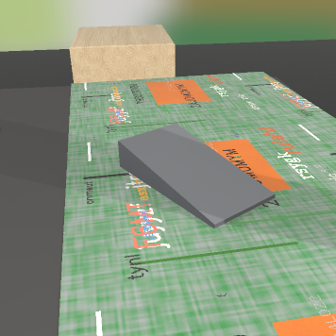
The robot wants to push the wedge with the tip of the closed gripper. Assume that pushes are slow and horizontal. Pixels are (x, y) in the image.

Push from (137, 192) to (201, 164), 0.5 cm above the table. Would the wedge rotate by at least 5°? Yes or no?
Yes
